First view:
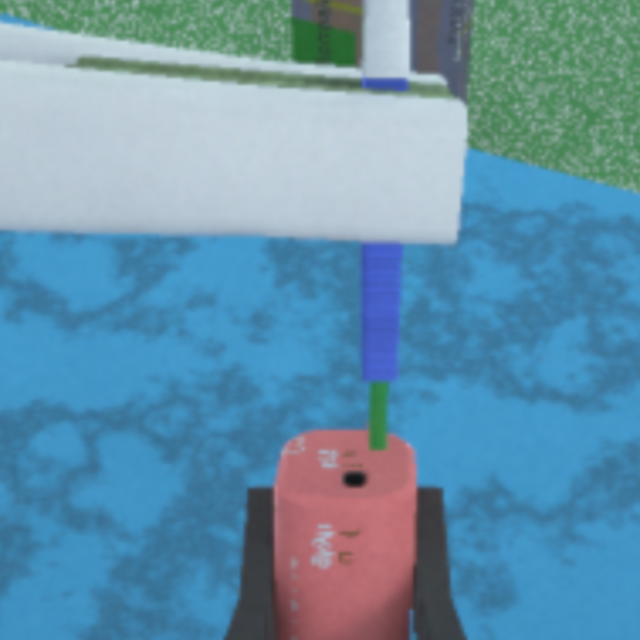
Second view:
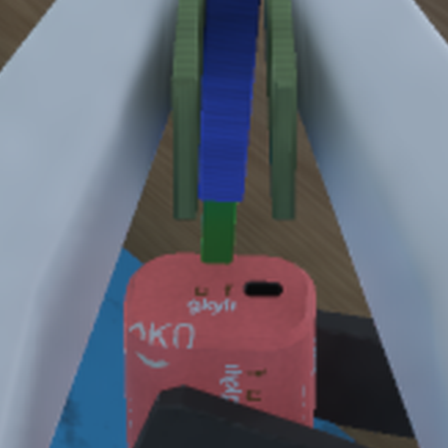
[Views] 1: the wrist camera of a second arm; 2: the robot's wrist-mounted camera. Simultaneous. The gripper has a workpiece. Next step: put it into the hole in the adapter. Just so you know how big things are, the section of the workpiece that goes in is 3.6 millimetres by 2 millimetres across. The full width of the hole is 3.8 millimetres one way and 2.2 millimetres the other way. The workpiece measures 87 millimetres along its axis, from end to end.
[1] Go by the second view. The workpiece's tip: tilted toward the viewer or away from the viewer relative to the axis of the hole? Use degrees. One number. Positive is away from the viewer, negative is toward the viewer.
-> 0.2
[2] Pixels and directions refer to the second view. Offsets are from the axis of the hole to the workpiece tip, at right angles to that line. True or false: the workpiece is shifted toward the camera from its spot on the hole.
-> False
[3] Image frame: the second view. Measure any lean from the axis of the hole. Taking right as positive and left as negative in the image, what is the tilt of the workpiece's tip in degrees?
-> -3.4°
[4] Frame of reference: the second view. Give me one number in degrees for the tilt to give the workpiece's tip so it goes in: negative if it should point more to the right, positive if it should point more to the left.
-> -3.4°
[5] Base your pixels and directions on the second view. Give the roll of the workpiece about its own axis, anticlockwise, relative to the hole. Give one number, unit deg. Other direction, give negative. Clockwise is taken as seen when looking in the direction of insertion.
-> 3.3
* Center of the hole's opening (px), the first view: [354, 479]
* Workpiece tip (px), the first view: [377, 444]
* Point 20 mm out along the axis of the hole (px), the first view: [358, 299]
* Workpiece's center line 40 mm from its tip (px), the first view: [384, 82]
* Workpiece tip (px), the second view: [216, 258]
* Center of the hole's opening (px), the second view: [262, 289]
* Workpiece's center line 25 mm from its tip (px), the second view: [229, 55]
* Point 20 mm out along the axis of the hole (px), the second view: [263, 127]
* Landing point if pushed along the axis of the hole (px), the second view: [216, 273]
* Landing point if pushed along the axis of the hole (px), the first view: [377, 460]
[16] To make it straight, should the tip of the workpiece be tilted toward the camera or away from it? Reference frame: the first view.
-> The tip should be tilted 3.4° toward the camera.
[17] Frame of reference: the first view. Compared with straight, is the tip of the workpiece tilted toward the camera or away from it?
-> The tip is tilted 3.4° away from the camera.
